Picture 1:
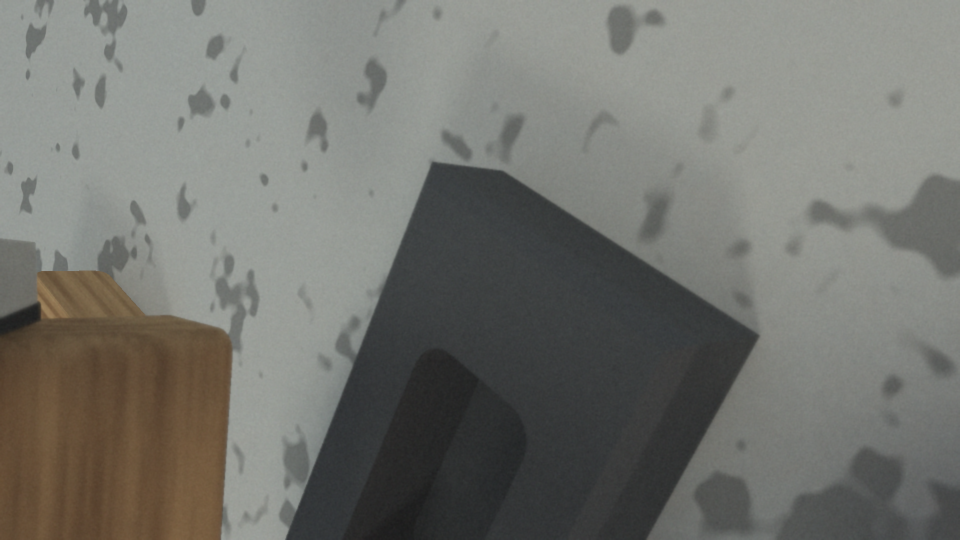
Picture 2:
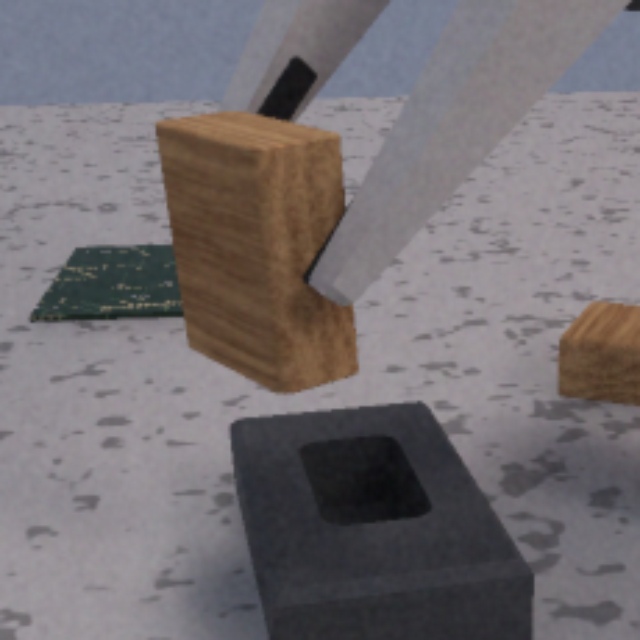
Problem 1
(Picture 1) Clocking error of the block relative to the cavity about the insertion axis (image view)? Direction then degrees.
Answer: CCW 24 deg
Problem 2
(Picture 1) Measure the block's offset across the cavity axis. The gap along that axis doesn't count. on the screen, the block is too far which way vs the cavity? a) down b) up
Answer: b
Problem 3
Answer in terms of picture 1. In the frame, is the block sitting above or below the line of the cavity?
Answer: Above
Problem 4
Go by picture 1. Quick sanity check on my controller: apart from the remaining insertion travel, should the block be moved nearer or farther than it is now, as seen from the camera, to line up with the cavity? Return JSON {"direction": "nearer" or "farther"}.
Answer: {"direction": "nearer"}
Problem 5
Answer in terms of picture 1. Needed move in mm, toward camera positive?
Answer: 10 mm
